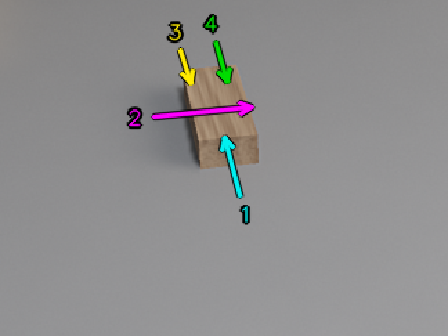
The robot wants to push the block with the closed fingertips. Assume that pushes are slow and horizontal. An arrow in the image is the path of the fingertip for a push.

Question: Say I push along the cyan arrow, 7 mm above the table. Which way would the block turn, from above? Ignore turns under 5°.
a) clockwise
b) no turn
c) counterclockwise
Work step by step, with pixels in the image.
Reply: The push goes from (240, 195) to (224, 137).
In the image, it goes mostly up.
The center of mass is at (219, 114).
The push's line passes through the center of mass.
Pushing up, through the center of mass, slides it with almost no turn.
Answer: b
